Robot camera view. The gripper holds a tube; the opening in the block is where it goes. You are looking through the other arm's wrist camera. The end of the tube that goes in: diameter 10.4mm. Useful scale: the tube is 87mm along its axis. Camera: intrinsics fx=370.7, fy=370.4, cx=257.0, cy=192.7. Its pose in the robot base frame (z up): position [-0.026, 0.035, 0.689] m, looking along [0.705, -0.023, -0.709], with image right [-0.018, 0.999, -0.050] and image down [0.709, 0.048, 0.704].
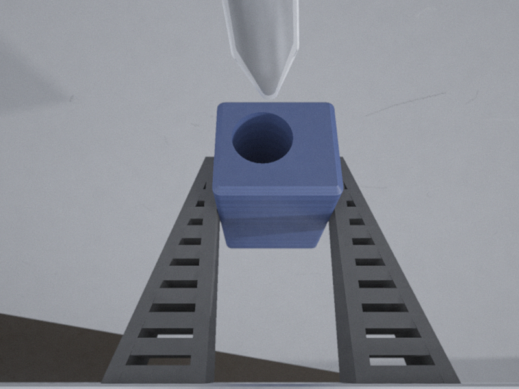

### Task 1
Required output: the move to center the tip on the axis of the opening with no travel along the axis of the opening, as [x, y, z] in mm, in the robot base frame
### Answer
[-1.9, -1.2, -5.2]
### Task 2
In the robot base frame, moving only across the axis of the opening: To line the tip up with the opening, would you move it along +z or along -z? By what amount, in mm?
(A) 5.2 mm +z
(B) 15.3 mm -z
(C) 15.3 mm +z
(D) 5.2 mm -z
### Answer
D
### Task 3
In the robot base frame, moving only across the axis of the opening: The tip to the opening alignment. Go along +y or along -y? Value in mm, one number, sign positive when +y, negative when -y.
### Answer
-1.2
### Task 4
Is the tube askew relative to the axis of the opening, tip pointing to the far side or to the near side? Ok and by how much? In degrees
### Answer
Near side, 8.8°
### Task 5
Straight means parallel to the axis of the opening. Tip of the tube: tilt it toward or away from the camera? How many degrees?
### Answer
Away, 8.8°
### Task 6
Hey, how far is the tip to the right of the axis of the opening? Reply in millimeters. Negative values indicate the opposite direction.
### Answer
1.1
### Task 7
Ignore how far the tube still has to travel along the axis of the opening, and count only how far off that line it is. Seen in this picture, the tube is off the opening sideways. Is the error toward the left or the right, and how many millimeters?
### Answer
Toward the right, 1.1 mm
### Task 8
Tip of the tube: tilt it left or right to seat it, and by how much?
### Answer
Left by 6.1°
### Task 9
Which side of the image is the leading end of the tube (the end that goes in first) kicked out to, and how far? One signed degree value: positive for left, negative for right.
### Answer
-6.1°
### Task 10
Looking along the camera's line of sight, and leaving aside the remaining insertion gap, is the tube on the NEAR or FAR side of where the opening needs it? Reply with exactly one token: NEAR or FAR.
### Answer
NEAR
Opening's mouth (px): [262, 136]
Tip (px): [269, 94]
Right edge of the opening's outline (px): [293, 137]
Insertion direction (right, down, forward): [0.00, 0.43, 0.90]
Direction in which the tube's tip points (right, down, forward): [0.10, 0.56, 0.82]
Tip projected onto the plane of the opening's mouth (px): [266, 157]
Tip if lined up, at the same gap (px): [263, 70]
